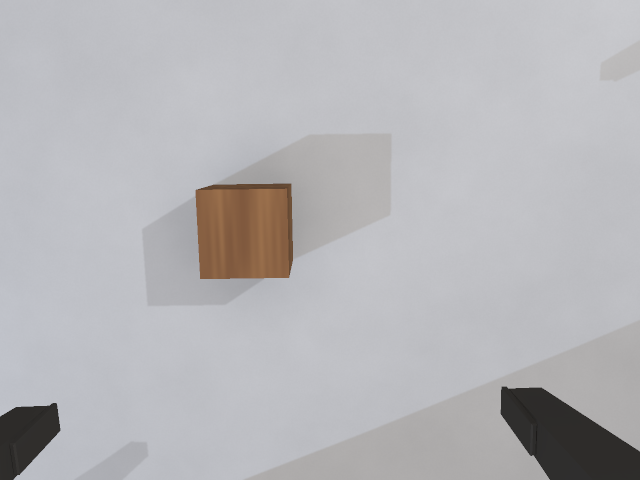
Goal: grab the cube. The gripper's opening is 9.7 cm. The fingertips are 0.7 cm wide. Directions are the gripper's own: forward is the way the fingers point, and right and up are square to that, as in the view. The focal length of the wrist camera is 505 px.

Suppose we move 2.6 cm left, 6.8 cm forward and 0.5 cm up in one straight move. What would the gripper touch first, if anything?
Nothing
